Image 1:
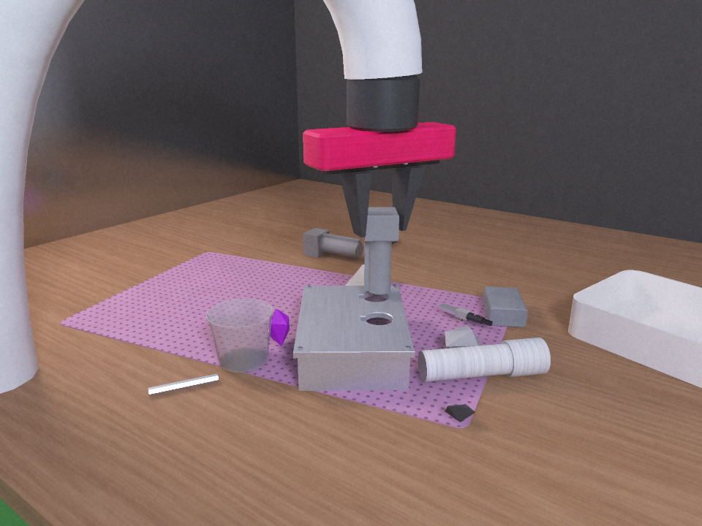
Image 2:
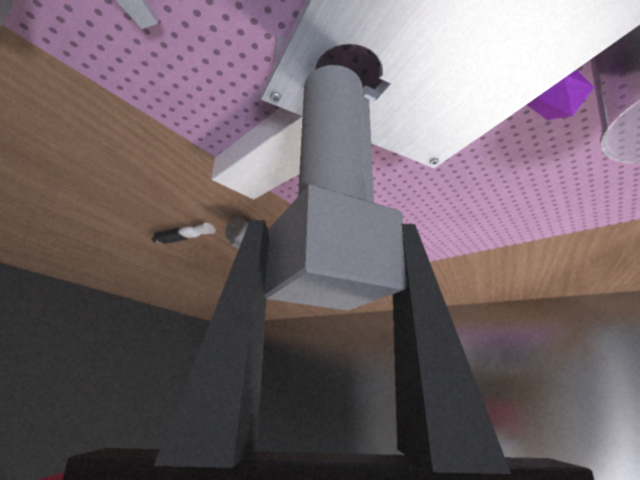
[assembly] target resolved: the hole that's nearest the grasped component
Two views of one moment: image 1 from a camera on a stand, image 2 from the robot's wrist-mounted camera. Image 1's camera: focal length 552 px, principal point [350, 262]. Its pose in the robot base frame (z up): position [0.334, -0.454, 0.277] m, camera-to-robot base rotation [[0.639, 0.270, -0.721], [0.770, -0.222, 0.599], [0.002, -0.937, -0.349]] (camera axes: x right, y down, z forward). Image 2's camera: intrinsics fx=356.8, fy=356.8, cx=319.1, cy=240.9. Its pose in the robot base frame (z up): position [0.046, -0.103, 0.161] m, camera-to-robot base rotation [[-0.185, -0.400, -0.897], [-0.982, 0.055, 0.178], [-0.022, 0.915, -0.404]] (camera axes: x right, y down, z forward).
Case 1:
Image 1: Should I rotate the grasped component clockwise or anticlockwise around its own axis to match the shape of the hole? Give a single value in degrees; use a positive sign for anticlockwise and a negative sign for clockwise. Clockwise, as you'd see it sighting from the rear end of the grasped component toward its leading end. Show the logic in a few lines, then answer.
Across its leading end, its midline runs from [367, 291] to [391, 290]
Matched to the hole, that would run from [367, 290] to [391, 290]
So it's rolled about 1° anticlockwise
Answer: -1
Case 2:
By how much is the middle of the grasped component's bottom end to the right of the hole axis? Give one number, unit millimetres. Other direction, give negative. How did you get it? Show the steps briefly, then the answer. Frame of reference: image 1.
Leading end at [379, 290], hole at [375, 296]
Gap along the axis ≈ 4.1 mm
Pushed straight in, it lands at [379, 294]
Its miss has a component of 3.3 px to the right
Scale that way ≈ 0.94 px/mm
Offset = 3.3 / 0.94 = 3.5 mm
Answer: 3.5
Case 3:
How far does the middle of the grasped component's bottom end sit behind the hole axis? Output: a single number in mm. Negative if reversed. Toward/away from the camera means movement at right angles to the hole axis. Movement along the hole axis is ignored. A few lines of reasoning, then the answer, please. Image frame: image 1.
Image 1: leading end at [379, 290], hole at [375, 296]
Image 2: leading end at [332, 88], hole at [347, 75]
Let g be the gap along the axis, d the offset away from image 1's camera, and s the offset to the right in image 1
s ≈ 3.5 mm
In image 1 it looks 5.9 mm out along the axis: 0.91 g + 0.4 d = 5.9
In image 2 it looks -6.1 mm across the axis (right is positive): -0.6 d - 0.8 s = -6.1
Solving: g = 4.1 mm, d = 5.5 mm
Answer: 5.5
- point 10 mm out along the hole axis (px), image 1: [375, 287]
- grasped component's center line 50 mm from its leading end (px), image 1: [380, 246]
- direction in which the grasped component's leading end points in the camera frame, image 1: [0.00, 0.94, 0.35]
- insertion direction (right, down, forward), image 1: [0.00, 0.94, 0.35]
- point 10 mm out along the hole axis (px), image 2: [347, 93]
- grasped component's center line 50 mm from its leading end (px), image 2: [332, 192]
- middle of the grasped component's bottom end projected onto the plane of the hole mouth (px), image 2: [333, 80]
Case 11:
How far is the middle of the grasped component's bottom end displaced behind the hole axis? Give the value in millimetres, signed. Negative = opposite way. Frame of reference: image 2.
2.4
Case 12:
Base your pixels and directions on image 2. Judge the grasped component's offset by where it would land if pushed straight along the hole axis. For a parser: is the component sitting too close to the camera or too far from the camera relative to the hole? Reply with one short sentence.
It is too far from the camera.
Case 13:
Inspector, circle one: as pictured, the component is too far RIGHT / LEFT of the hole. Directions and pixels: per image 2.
Left
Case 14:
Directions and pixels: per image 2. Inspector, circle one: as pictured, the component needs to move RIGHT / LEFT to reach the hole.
Right
